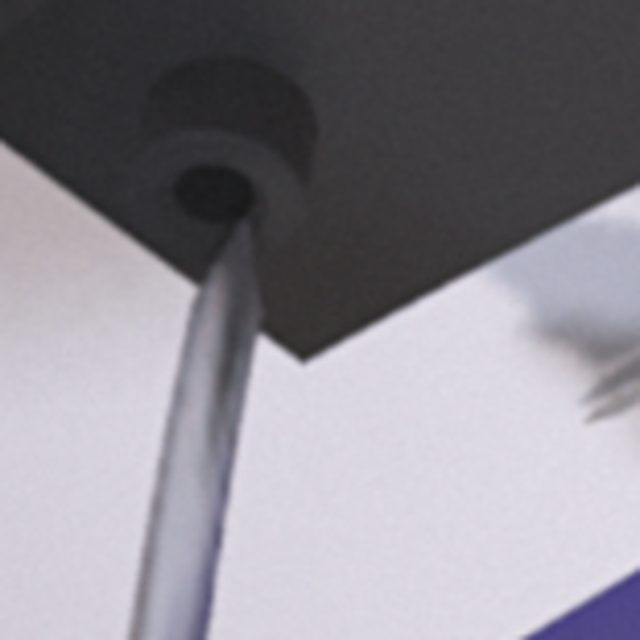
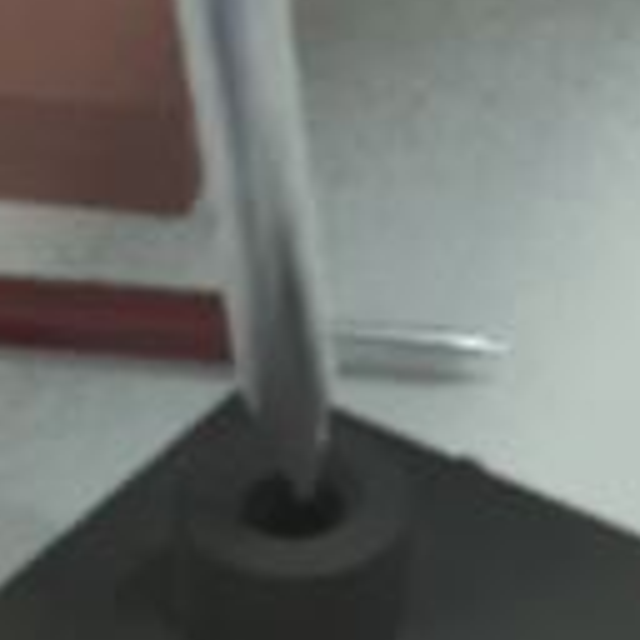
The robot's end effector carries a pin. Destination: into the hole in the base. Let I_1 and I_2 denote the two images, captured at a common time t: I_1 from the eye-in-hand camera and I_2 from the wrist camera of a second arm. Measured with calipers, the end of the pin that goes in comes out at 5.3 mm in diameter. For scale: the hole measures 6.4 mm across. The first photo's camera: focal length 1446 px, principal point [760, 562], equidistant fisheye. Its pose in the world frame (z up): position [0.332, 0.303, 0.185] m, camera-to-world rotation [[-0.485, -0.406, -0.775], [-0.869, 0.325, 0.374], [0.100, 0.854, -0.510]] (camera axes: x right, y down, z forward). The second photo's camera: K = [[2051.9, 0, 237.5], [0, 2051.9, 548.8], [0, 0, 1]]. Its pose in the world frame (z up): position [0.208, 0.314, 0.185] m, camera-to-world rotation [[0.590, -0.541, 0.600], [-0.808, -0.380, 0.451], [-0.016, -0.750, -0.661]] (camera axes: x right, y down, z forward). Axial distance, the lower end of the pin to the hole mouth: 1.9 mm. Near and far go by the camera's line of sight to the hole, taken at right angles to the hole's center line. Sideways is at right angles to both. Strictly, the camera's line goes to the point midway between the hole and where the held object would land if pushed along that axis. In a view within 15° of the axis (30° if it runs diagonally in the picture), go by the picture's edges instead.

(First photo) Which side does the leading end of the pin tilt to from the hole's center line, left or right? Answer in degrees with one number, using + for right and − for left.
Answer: 2

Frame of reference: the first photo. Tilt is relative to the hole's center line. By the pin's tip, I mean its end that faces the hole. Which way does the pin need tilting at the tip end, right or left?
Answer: Left

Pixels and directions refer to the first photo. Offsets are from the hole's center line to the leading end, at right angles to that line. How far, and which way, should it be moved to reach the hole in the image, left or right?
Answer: 3 mm left

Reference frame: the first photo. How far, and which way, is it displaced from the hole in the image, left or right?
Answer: 3 mm right

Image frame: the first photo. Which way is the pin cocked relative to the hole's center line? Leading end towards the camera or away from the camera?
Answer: towards

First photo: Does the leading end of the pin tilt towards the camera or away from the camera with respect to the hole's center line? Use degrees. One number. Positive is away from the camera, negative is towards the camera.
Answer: -7
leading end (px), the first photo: [245, 223]
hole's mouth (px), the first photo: [212, 205]
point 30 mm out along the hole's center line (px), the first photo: [154, 550]
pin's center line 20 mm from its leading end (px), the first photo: [196, 462]
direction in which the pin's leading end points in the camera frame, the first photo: [-0.02, -0.90, 0.43]
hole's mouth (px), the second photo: [292, 491]
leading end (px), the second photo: [305, 495]
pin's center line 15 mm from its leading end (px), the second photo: [272, 273]
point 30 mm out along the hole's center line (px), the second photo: [293, 24]
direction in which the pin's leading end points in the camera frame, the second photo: [0.14, 0.77, 0.63]
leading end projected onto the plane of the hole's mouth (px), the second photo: [305, 521]
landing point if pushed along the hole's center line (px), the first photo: [248, 204]

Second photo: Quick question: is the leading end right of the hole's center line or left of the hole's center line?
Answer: right

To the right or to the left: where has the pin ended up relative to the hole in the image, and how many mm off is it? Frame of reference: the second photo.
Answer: To the right, 1 mm
